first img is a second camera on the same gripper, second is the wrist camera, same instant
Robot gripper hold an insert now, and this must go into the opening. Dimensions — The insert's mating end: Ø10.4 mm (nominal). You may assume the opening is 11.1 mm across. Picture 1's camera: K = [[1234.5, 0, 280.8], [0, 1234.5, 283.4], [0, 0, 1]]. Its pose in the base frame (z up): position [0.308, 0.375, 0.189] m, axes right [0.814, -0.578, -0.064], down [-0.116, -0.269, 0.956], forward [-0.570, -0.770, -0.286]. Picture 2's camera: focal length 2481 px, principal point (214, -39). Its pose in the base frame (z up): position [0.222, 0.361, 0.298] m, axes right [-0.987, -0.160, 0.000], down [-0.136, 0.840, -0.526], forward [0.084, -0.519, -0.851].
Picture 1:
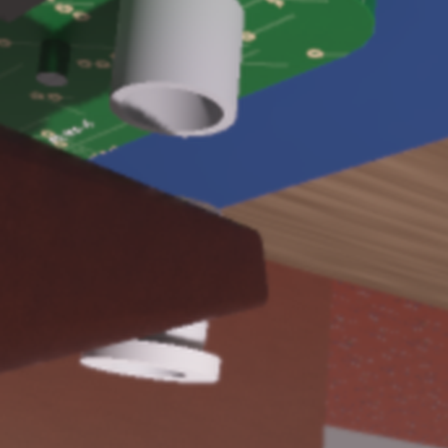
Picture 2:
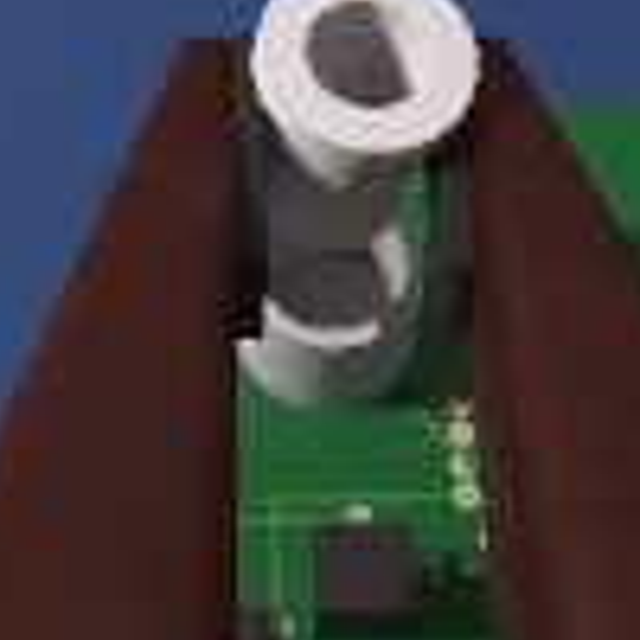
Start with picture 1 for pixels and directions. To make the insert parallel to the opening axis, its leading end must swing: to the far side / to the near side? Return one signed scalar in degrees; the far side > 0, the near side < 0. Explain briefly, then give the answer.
Leading end at (172, 207)
10 mm back along its center line: (159, 300)
If it were straight, that would be at (164, 299)
The difference has a component of 2.7 px to the far side
At about 2.59 px/mm, that's 2.7 / 2.59 = 1.0 mm
Its tail end leans asin(1.0 / 10) = 6° that way, so its leading end points to the near side
Answer: 6
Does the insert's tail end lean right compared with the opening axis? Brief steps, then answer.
Leading end at (172, 207)
10 mm back along its center line: (159, 300)
If it were straight, that would be at (164, 299)
The difference has a component of 4.7 px left
At about 9.79 px/mm, that's 4.7 / 9.79 = 0.5 mm
Its tail end leans asin(0.5 / 10) = 3° that way, so its leading end points right
Answer: no
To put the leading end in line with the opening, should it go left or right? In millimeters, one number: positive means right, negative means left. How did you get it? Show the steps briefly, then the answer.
Leading end at (172, 207), opening at (172, 110)
Gap along the axis ≈ 11.0 mm
Pushed straight in, it lands at (181, 110)
Its miss has a component of 9.4 px right
Scale that way ≈ 9.38 px/mm
Offset = 9.4 / 9.38 = 1.0 mm
Answer: -1.0
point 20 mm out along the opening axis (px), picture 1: (155, 289)
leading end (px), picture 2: (326, 182)
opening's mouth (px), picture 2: (331, 260)
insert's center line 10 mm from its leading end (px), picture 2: (349, 110)
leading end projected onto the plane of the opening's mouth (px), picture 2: (320, 251)
